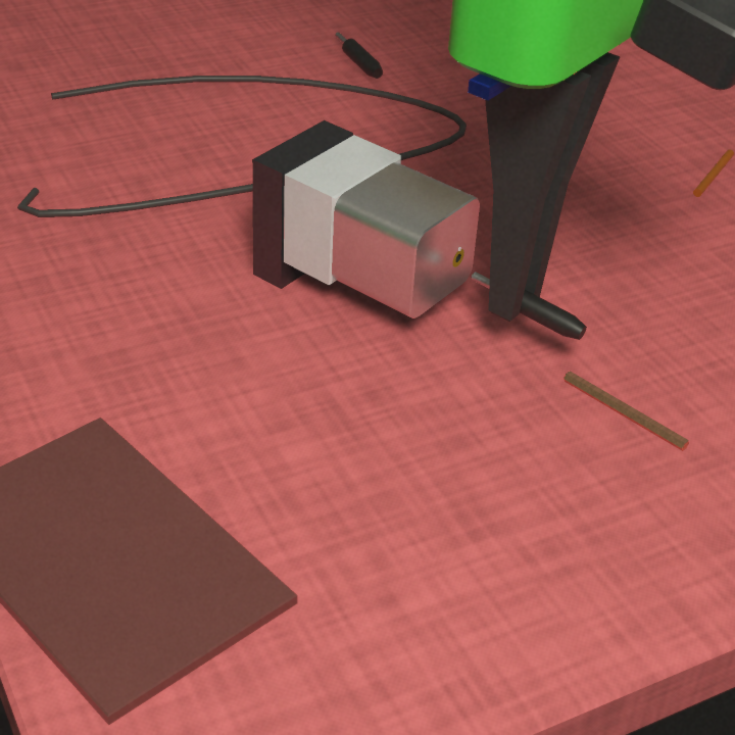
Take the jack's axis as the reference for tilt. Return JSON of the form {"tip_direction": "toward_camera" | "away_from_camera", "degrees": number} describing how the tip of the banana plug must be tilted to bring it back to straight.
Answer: {"tip_direction": "away_from_camera", "degrees": 5}

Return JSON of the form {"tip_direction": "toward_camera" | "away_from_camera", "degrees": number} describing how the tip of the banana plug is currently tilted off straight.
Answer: {"tip_direction": "toward_camera", "degrees": 5}

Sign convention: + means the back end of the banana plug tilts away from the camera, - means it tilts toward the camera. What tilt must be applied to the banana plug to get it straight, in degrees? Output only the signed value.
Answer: -5

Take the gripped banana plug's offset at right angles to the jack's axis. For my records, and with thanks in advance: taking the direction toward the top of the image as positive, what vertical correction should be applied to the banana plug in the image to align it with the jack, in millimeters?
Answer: +4 mm

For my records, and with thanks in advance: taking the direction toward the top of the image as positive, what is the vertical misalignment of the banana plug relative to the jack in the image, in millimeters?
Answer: -4 mm

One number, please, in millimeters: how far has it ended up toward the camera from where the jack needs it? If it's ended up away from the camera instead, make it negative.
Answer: -3 mm

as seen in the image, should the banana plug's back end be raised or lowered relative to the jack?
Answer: it should be raised.
